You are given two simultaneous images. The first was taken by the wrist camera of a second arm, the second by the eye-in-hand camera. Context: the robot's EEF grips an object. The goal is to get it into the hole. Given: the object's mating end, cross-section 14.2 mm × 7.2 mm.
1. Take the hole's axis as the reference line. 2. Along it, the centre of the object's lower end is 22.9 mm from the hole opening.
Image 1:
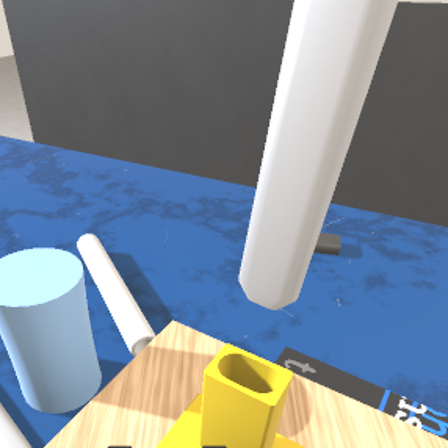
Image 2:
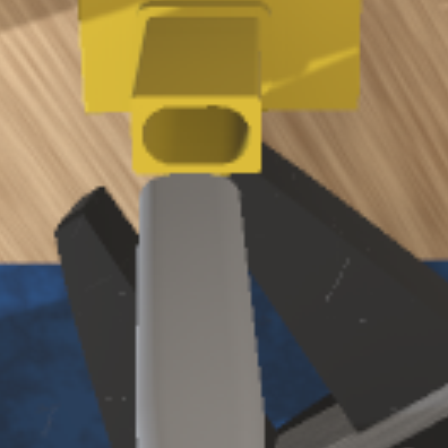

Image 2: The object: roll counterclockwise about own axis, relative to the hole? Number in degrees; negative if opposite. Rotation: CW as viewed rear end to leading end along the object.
0
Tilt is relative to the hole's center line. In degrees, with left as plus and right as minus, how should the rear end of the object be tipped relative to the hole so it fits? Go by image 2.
+3°
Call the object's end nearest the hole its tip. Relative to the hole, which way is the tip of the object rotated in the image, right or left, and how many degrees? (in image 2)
Left, 3 degrees
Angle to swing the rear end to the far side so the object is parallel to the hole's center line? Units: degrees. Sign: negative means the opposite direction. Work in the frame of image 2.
1
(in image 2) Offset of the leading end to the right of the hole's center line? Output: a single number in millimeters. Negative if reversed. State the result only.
-0.4
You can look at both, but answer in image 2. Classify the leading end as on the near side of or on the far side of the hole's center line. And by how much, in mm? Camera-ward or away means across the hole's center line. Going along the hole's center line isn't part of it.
Near side, 2.6 mm
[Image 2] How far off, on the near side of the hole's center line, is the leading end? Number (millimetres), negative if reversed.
2.6
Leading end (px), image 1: (264, 300)
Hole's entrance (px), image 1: (248, 372)
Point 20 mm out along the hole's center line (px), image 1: (258, 315)
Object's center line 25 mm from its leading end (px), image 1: (290, 200)
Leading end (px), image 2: (188, 186)
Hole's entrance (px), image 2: (196, 135)
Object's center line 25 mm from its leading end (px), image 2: (192, 270)
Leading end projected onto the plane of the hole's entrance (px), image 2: (194, 121)
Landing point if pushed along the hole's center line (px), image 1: (252, 366)
